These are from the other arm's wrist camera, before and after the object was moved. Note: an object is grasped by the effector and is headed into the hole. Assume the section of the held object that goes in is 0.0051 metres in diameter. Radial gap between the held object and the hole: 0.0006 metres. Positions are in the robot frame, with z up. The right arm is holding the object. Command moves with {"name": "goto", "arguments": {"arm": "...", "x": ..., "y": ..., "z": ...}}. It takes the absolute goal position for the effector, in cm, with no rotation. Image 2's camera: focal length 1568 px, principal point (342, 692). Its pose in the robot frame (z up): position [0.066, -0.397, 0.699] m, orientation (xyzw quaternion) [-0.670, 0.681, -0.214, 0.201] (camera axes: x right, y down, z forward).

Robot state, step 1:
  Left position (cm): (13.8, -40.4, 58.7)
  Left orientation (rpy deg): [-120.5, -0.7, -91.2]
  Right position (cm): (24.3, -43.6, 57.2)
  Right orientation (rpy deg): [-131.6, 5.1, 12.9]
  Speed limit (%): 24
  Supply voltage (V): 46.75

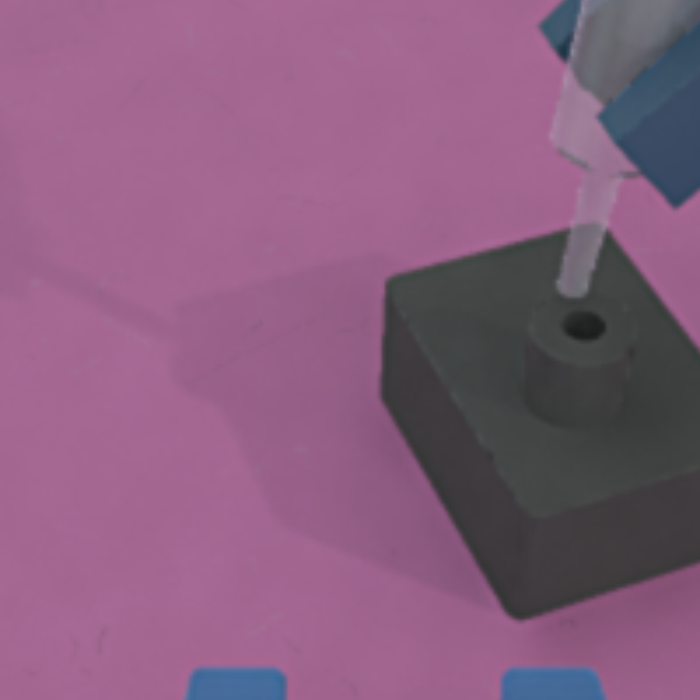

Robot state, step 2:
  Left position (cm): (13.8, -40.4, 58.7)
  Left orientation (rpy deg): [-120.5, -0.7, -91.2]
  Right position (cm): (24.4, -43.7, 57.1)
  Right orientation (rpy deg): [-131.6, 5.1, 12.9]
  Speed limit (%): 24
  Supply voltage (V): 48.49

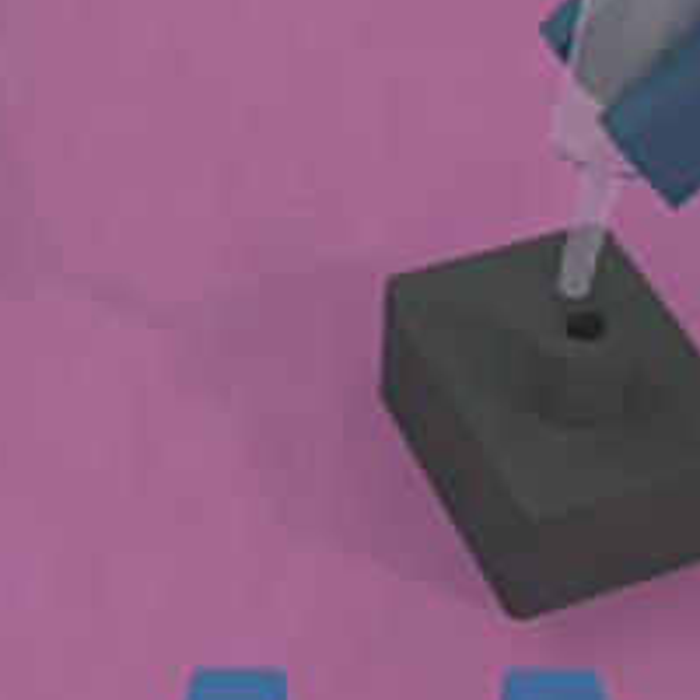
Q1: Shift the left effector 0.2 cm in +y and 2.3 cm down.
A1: {"name": "goto", "arguments": {"arm": "left", "x": 13.8, "y": -40.2, "z": 56.4}}
